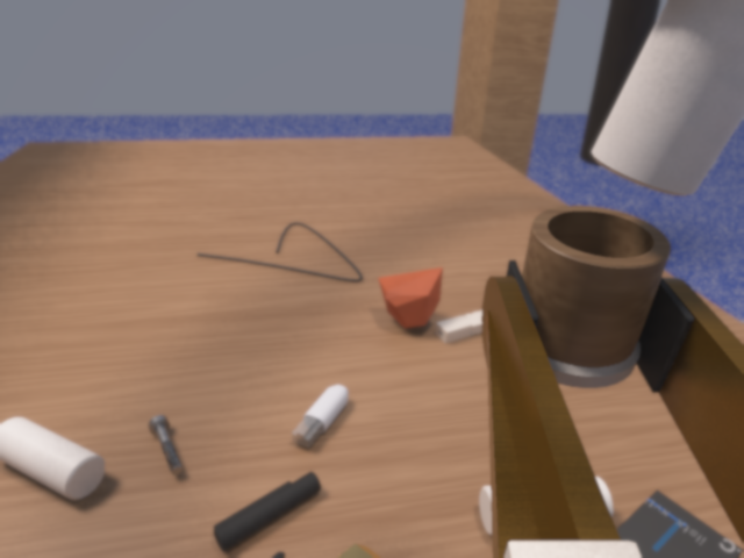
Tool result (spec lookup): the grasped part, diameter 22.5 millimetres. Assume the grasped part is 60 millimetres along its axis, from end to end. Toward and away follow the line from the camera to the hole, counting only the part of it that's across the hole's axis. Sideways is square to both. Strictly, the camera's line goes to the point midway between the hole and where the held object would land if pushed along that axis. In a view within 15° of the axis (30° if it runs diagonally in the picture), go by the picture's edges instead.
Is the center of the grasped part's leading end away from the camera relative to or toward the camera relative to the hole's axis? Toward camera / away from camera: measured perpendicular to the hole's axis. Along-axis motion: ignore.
away
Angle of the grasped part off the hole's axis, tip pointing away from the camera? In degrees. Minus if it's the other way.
-8
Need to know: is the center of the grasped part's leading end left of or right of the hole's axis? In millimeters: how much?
right, 5 mm
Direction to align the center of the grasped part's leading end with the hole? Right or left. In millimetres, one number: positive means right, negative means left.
-5
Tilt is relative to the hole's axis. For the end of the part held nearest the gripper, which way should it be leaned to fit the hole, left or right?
left
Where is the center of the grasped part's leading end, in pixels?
(640, 174)
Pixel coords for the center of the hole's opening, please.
(599, 232)
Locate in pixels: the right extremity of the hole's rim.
(654, 244)
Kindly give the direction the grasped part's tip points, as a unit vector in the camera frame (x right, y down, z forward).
[-0.26, 0.81, 0.52]
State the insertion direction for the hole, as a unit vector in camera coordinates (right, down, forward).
[-0.01, 0.83, 0.55]
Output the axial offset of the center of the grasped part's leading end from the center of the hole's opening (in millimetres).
14 mm
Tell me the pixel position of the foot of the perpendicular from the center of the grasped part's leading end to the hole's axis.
(615, 174)
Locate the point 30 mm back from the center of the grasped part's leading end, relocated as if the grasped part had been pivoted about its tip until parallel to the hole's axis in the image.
(687, 19)
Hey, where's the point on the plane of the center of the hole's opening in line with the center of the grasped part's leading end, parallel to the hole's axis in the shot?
(622, 232)
